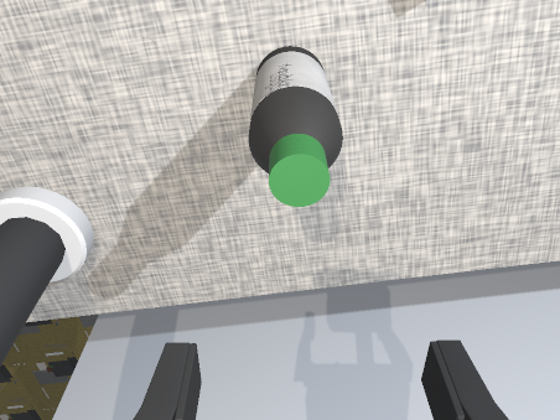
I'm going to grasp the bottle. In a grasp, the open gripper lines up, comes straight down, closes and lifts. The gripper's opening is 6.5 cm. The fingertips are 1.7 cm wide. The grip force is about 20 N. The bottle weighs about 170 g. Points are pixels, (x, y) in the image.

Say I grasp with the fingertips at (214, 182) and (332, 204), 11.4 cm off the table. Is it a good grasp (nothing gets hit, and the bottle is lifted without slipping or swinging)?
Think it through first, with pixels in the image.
Way in: clear.
Between the pads: nothing. They close 0.2 cm to the side of it.
Answer: No.
